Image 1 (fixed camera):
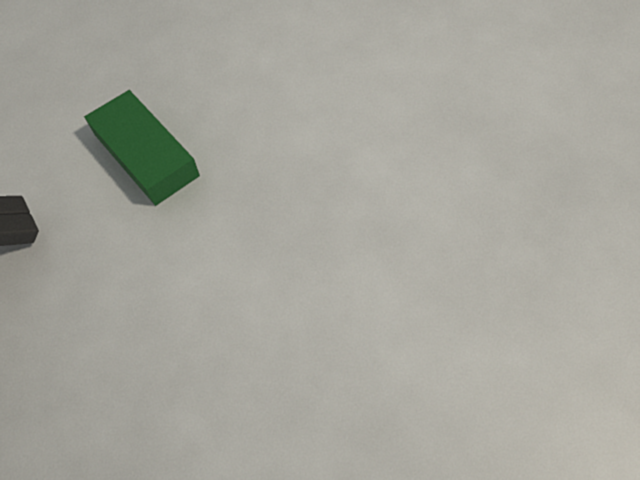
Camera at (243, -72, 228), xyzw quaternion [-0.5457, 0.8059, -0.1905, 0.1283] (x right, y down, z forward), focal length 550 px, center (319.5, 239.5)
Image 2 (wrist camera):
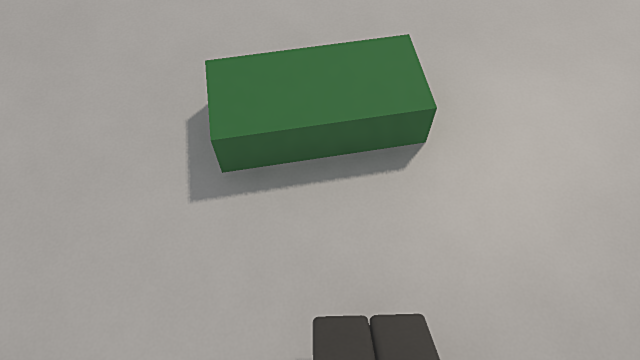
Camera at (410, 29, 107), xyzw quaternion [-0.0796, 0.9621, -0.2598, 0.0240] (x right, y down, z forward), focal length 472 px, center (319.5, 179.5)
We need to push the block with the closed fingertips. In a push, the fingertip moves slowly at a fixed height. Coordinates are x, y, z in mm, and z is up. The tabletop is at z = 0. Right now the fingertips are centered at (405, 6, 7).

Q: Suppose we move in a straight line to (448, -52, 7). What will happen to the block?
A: It slides, and turns clockwise by about 40° (seen from above).

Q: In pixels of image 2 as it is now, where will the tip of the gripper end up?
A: (235, 89)

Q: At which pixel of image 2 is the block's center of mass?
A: (317, 102)

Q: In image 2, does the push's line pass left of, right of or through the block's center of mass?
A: Left of it

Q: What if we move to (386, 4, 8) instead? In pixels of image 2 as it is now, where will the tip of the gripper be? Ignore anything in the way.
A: (458, 334)
